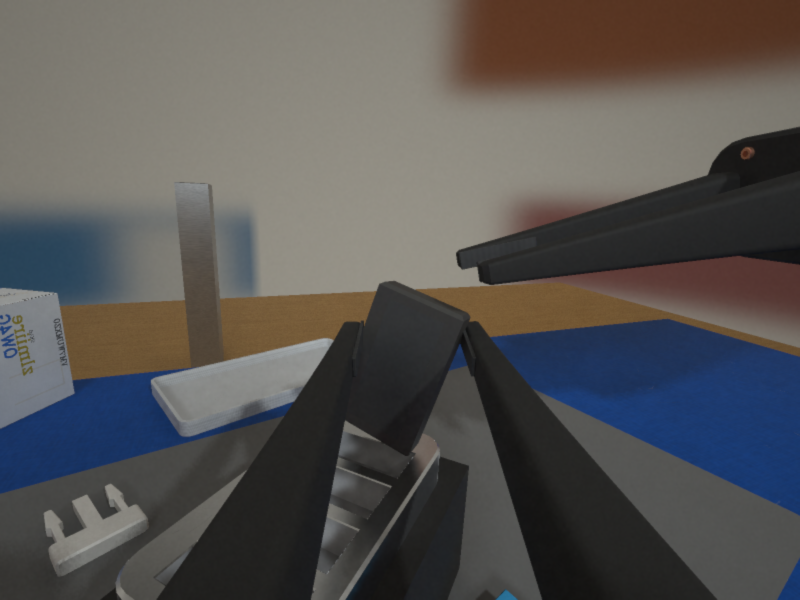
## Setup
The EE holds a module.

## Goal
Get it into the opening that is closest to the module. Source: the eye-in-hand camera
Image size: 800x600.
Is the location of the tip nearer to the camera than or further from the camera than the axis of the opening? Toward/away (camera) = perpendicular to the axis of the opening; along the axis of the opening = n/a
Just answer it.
further
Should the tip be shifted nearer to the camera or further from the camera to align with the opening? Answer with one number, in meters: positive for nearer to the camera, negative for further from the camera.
0.0024
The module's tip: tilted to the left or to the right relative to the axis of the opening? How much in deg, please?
left, 17 degrees
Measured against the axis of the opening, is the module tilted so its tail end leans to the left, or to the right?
right
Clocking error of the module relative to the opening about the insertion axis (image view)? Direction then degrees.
CCW 3 deg
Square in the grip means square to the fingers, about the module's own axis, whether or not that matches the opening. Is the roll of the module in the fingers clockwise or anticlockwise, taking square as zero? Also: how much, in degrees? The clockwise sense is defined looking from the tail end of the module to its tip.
clockwise, 23 degrees
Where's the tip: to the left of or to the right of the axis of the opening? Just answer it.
right
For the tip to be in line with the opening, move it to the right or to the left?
left
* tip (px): (375, 430)
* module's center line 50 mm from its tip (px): (417, 320)
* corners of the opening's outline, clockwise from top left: (311, 446), (334, 427), (414, 453), (397, 477)
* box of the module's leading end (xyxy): [337, 408, 413, 455]
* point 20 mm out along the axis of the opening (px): (363, 405)
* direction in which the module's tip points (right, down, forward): [-0.34, 0.92, 0.22]
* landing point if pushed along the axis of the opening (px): (374, 446)
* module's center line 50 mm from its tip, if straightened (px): (378, 313)
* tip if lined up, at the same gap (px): (363, 433)
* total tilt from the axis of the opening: 17 degrees
